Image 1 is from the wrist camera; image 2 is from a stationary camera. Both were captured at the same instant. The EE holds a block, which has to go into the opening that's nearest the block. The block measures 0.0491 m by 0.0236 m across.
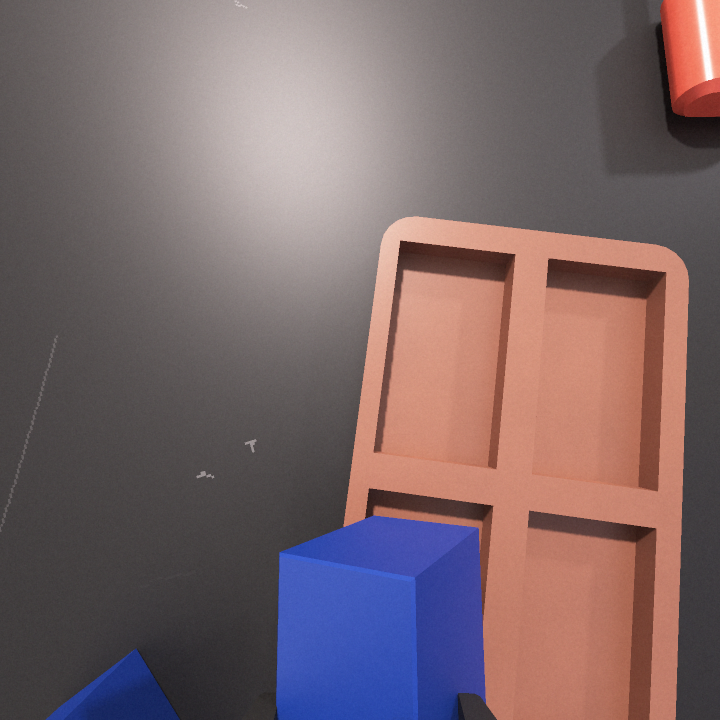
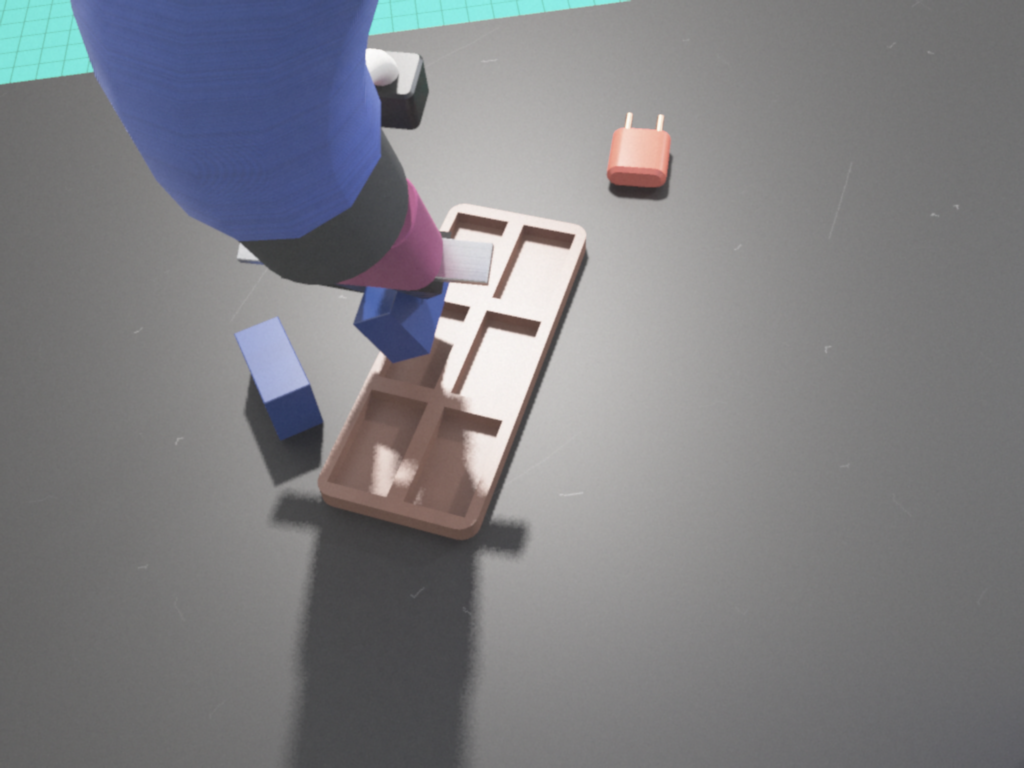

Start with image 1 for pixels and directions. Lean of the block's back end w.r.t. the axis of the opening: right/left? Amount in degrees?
28° left

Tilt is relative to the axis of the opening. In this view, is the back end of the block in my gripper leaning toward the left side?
Yes

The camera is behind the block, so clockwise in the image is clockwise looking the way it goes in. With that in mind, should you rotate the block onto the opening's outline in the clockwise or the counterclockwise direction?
Rotate it in the clockwise direction.

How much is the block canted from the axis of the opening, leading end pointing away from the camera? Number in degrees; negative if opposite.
8

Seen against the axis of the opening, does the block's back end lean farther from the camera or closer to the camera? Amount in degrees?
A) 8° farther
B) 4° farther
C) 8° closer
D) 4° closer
C

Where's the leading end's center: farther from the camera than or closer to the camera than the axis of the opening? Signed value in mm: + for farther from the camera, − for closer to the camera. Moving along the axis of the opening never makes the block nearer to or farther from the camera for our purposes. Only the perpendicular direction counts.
-0.8

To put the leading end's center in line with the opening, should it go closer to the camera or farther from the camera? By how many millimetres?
0.8 mm farther
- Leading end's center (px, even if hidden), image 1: (426, 645)
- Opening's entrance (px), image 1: (417, 618)
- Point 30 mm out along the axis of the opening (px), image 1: (438, 697)
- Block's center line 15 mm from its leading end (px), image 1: (395, 683)
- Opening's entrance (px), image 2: (425, 340)
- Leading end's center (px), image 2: (422, 321)
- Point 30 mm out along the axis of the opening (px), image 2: (418, 303)
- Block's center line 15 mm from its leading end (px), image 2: (405, 303)
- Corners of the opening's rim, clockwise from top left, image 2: (417, 295), (471, 306), (434, 389), (378, 376)
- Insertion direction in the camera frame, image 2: [0.06, 0.59, 0.80]
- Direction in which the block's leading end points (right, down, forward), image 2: [0.53, 0.57, 0.63]
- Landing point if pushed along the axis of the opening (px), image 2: (426, 339)
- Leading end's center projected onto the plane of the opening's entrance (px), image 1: (418, 614)

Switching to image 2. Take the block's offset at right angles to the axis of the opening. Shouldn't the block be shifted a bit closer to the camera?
Yes

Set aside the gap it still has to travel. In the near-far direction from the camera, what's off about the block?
It's too far from the camera.
